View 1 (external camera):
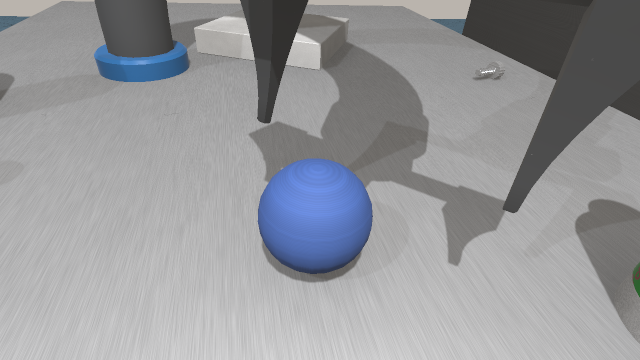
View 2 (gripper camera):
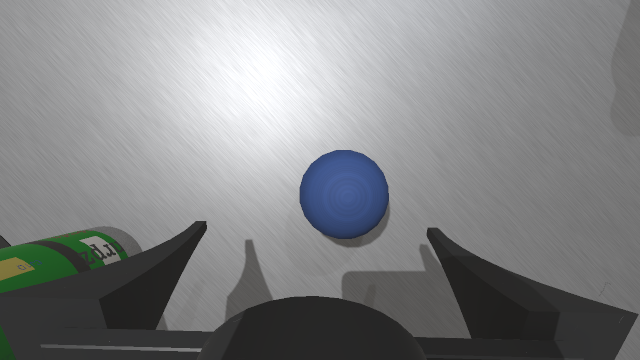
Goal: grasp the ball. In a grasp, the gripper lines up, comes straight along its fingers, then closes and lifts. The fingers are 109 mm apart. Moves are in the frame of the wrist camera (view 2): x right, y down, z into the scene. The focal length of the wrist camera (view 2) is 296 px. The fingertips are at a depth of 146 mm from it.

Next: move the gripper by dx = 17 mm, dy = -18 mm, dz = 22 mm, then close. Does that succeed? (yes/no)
yes

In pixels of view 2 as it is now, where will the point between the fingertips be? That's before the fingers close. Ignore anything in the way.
[347, 189]

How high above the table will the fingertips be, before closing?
32 mm

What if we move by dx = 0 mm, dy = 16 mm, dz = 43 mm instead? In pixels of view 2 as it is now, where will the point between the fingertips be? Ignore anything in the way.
[317, 242]

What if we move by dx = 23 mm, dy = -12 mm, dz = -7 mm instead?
[366, 204]
